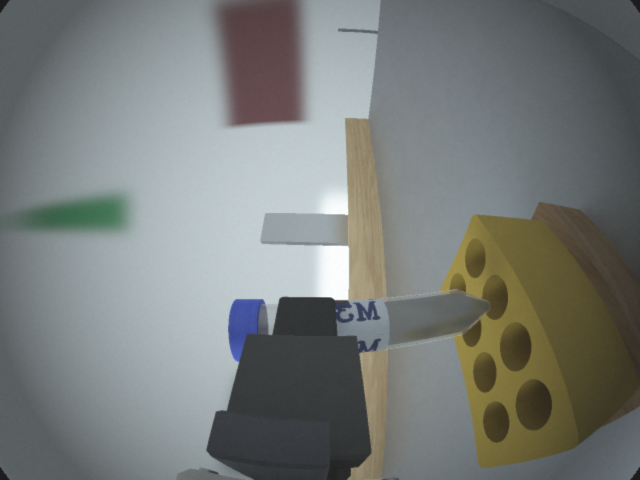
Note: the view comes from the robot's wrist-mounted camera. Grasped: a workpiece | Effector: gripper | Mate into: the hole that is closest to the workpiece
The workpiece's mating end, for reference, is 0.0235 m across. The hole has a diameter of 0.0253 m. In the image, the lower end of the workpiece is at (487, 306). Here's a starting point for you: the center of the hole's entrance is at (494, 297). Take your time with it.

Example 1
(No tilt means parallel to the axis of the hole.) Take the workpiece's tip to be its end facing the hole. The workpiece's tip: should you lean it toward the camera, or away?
toward
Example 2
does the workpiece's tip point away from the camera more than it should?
yes
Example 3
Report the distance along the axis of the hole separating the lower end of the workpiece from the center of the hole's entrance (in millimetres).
7 mm
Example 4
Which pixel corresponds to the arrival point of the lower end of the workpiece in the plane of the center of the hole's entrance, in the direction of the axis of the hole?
(496, 305)
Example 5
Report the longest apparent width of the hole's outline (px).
45 px
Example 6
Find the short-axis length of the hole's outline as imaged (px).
26 px
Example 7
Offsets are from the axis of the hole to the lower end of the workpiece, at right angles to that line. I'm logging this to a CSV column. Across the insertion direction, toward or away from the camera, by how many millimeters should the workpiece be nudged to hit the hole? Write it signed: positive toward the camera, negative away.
-2
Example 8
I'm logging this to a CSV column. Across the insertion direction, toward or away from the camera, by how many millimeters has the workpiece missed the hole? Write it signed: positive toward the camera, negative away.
2
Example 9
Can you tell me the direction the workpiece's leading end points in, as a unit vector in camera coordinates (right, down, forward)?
[1.00, -0.04, 0.06]
